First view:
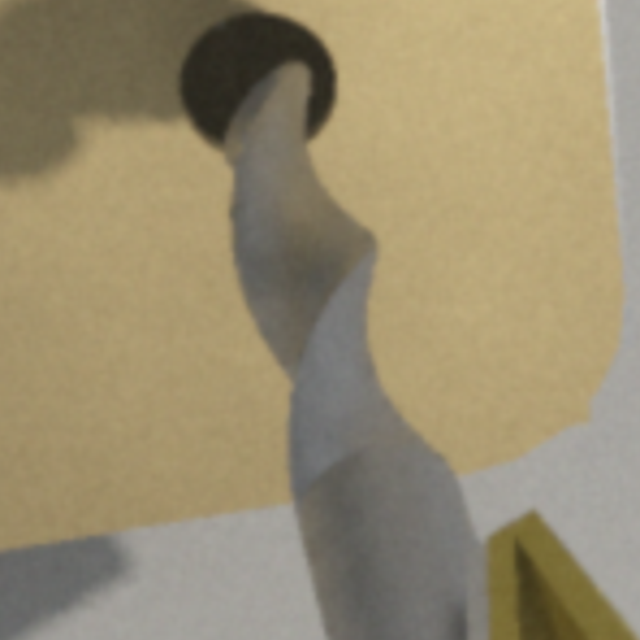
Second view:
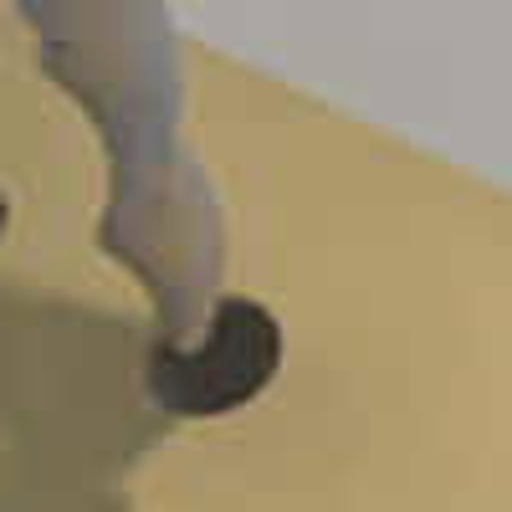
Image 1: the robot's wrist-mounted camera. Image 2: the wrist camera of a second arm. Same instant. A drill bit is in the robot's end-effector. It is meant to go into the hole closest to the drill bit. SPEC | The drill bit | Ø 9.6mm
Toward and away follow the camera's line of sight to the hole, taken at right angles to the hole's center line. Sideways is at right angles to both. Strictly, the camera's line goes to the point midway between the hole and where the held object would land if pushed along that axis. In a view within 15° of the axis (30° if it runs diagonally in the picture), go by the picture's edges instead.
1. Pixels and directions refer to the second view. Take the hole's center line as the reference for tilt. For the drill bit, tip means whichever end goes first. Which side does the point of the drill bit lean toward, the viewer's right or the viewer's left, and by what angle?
The viewer's left, 7°
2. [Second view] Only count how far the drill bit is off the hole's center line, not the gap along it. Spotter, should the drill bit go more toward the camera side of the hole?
Yes
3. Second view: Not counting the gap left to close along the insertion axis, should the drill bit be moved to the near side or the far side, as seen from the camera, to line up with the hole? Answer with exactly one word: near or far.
near
